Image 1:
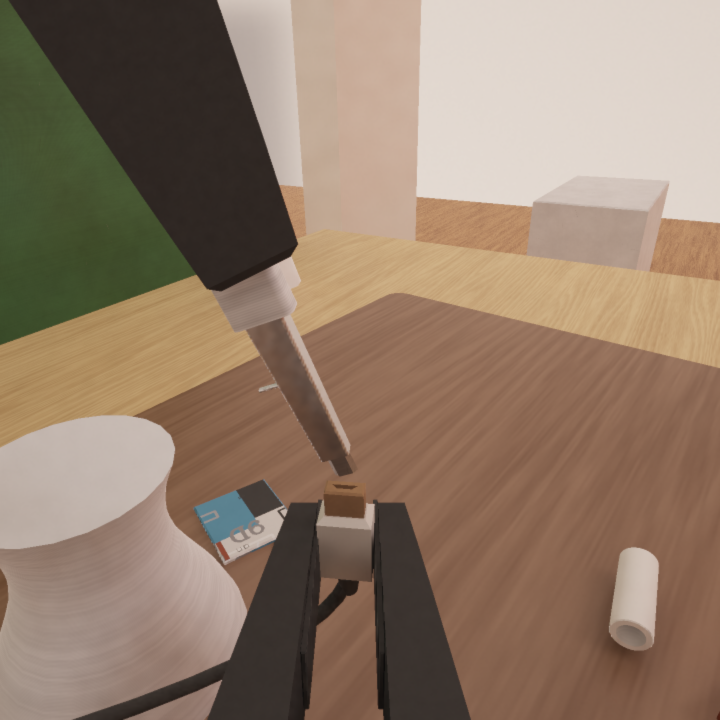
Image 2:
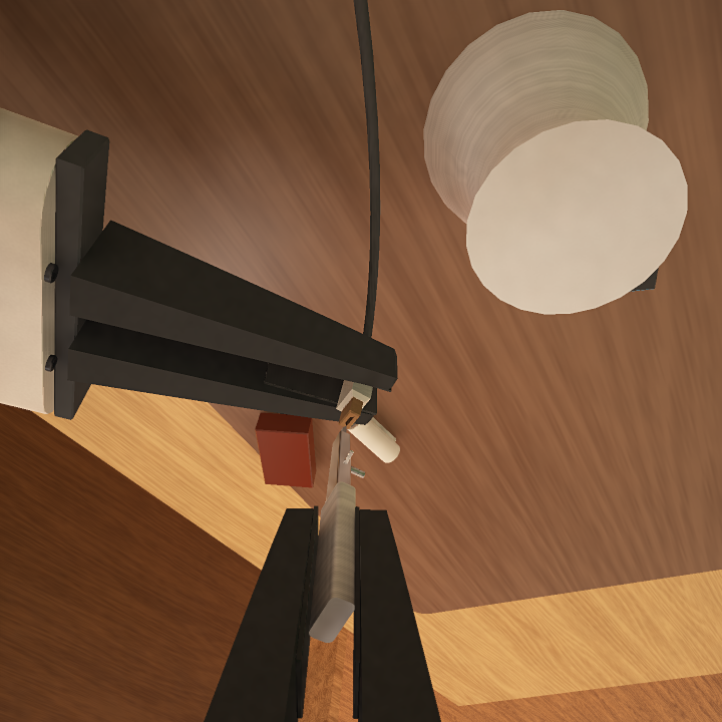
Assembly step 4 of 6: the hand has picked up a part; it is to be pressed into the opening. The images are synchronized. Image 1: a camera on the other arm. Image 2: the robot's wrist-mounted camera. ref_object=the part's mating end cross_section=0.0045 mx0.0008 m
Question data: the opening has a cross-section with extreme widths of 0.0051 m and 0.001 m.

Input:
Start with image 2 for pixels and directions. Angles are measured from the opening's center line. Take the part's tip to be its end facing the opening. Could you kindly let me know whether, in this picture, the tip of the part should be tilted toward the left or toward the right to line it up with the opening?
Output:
The tip should be tilted toward the right.
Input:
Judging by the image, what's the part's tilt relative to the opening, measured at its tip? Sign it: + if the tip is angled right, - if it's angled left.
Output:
-5°
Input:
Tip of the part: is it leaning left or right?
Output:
Left.
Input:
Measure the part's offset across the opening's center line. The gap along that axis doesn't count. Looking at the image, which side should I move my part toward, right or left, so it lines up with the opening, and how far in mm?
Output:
Right, 1.3 mm
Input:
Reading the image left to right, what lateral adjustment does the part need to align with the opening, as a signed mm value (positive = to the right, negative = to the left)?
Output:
+1.3 mm
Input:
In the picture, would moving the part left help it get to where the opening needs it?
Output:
No
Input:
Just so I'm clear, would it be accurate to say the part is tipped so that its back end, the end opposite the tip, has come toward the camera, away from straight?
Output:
Yes
